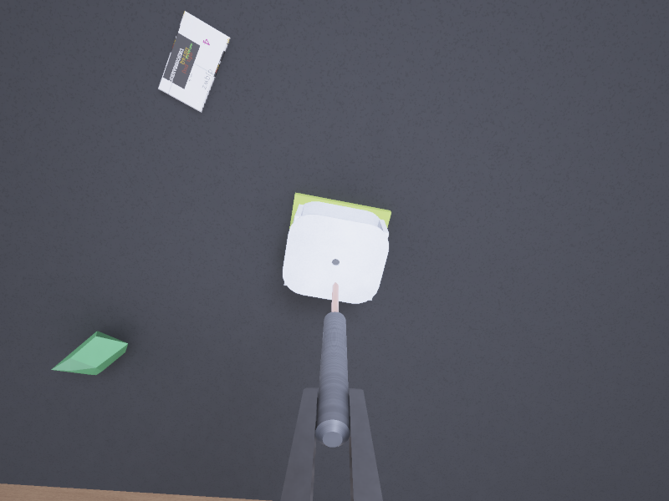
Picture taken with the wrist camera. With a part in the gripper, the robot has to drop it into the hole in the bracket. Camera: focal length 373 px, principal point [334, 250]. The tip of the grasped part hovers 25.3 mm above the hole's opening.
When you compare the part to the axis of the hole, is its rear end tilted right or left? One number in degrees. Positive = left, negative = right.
+0.2
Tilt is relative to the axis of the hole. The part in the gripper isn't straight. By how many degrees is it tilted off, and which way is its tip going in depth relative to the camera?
3.3°, tip away from the camera
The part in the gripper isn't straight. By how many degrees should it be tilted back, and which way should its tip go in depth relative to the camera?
3.3°, tip toward the camera
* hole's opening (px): [335, 262]
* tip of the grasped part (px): [335, 282]
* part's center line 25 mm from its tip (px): [335, 304]
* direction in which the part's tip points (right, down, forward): [0.01, -0.32, 0.95]
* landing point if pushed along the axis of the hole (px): [335, 262]
